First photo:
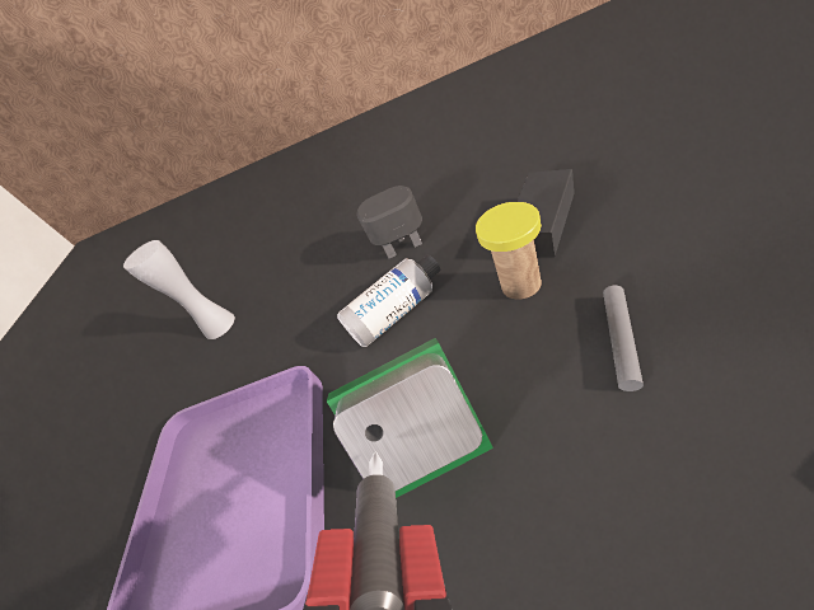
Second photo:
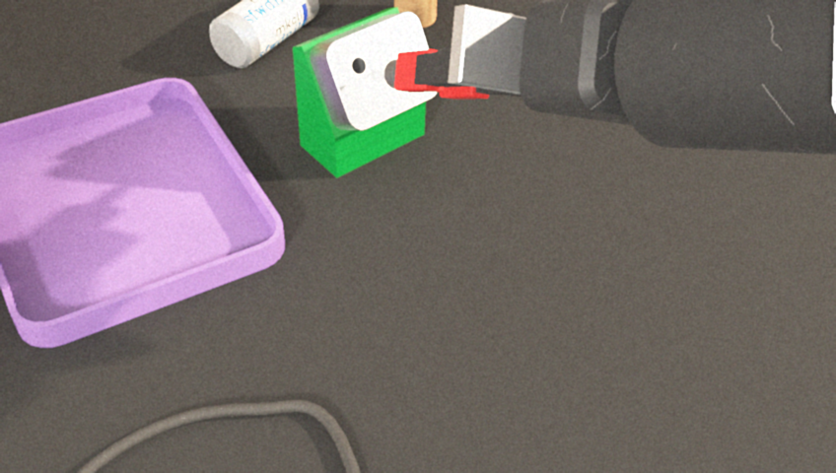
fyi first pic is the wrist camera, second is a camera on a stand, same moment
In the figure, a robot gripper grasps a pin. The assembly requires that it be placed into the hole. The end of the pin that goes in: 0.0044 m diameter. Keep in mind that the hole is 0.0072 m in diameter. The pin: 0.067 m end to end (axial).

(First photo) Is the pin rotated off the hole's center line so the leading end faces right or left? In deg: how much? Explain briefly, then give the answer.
Leading end at [375, 452]
50 mm back along its center line: [376, 559]
If it were straight, that would be at [376, 559]
The difference has a component of 0.0 px right
At about 4.03 px/mm, that's 0.0 / 4.03 = 0.0 mm
Its rear end leans asin(0.0 / 50) = 0° that way
=> 0°
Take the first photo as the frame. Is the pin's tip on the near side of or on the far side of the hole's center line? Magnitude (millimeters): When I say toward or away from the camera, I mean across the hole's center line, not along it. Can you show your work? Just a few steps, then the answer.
The first photo: leading end at [375, 452], hole at [374, 432]
The second photo: leading end at [367, 75], hole at [358, 65]
Let g be the gap along the axis, d the offset away from the first photo's camera, and s the offset to the right in the first photo
s ≈ 0.5 mm
In the first photo it looks 7.0 mm out along the axis: 0.46 g + 0.89 d = 7.0
In the second photo it looks 3.1 mm out along the axis: 0.5 g - 0.18 d + 0.85 s = 3.1
Solving: g = 6.9 mm, d = 4.3 mm
=> 4.3 mm to the far side
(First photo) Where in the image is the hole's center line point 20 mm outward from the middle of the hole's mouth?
[374, 461]
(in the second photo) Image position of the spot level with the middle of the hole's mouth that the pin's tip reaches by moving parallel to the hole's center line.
[359, 76]
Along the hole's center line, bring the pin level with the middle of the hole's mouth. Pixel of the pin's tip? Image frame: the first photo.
[375, 443]
